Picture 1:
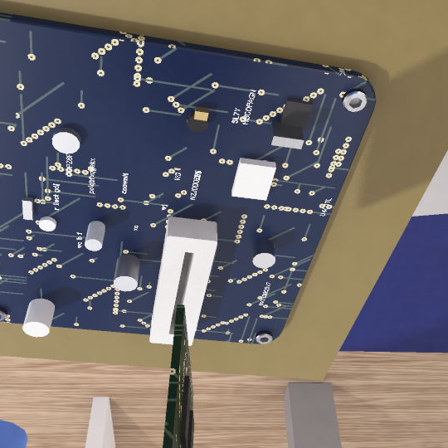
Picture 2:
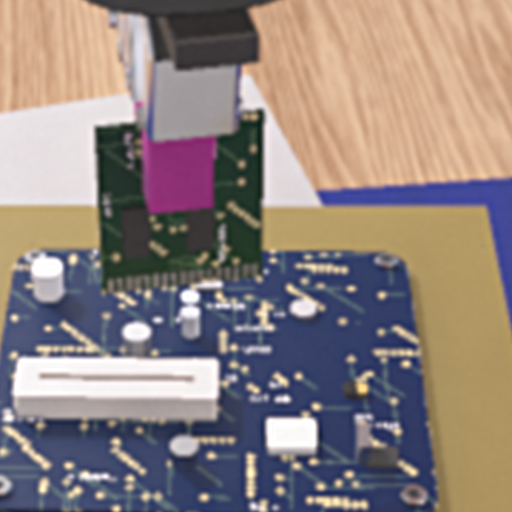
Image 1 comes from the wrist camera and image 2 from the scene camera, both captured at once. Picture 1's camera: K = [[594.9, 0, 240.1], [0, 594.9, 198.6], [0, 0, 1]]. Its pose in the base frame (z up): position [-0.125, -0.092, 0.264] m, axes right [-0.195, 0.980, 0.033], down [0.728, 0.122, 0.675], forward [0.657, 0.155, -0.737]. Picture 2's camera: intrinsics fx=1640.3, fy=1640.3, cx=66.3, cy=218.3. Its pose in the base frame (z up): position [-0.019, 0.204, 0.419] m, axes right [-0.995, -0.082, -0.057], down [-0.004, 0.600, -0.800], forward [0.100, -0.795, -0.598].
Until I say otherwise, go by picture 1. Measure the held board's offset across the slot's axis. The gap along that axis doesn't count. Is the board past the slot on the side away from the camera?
No

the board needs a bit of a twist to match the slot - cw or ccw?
cw

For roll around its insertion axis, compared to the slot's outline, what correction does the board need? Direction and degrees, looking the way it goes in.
Clockwise 11°

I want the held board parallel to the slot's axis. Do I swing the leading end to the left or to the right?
left
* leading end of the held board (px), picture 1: [186, 353]
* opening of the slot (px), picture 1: [180, 296]
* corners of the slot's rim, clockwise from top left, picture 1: [185, 252], [194, 253], [176, 334], [168, 334]
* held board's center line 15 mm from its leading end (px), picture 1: [181, 415]
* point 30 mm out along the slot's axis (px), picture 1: [175, 395]
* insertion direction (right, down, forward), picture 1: [-0.03, -0.67, 0.74]
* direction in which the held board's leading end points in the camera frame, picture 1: [0.00, -0.67, 0.74]
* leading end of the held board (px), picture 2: [182, 284]
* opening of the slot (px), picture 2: [116, 377]
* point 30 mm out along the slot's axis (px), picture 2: [110, 277]
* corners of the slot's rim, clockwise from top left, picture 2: [38, 372], [194, 375], [194, 382], [37, 379]
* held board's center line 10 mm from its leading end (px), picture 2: [181, 247]
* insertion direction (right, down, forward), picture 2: [0.06, 0.80, 0.60]
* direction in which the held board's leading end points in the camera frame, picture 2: [0.05, 0.82, 0.57]
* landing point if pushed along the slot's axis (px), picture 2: [183, 379]
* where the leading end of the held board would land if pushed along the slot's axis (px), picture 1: [189, 259]
